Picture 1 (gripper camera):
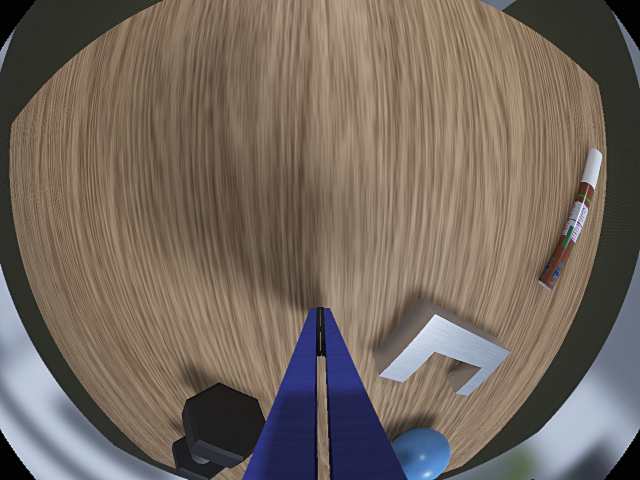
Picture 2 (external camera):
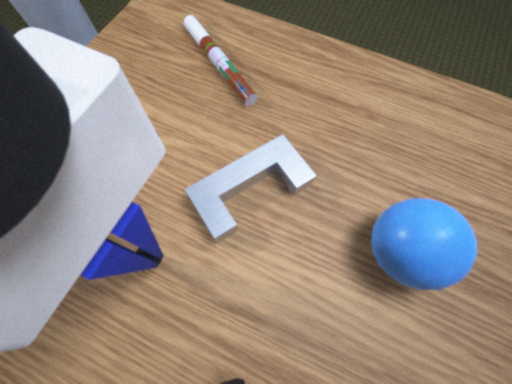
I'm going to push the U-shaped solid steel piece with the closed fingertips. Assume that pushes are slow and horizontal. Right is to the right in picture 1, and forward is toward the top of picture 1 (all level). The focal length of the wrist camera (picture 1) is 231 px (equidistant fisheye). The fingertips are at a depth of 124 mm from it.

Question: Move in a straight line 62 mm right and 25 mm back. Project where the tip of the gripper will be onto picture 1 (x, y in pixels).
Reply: [415, 341]

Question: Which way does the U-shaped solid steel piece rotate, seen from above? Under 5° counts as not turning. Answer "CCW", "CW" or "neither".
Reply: neither
